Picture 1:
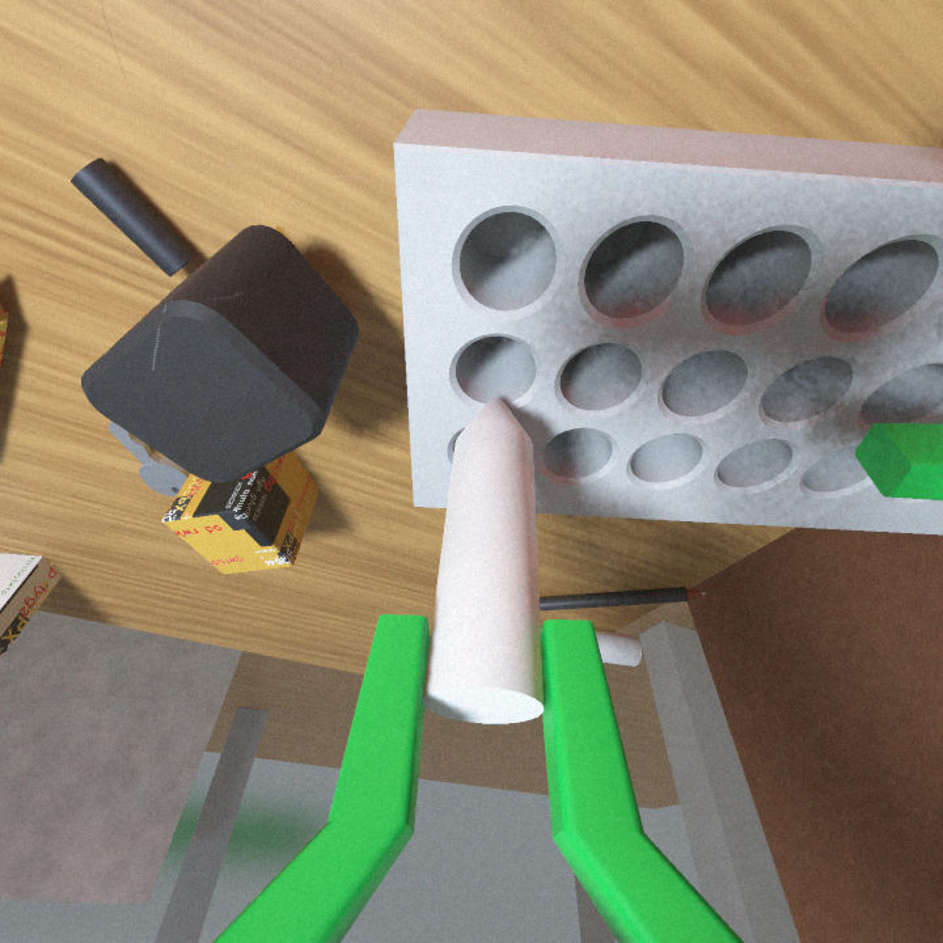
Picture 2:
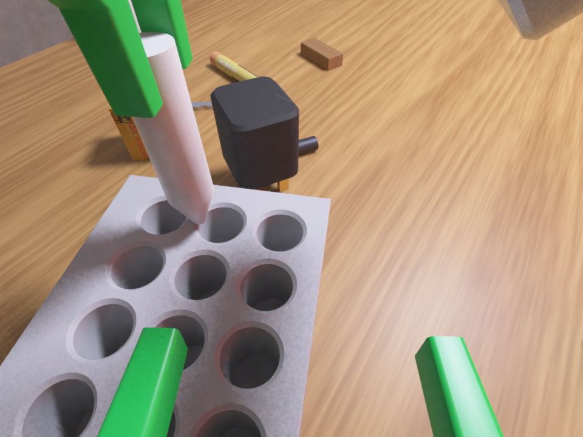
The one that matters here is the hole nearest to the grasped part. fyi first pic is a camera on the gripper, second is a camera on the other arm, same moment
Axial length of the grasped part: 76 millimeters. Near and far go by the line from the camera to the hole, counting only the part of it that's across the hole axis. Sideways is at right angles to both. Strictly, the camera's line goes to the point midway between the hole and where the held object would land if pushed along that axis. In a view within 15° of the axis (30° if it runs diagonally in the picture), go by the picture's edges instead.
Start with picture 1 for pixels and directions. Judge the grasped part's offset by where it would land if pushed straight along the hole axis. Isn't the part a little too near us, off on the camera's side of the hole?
No

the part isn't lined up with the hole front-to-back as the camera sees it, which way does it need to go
forward, toward the camera

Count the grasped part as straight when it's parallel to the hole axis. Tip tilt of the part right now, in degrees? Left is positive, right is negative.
-2°
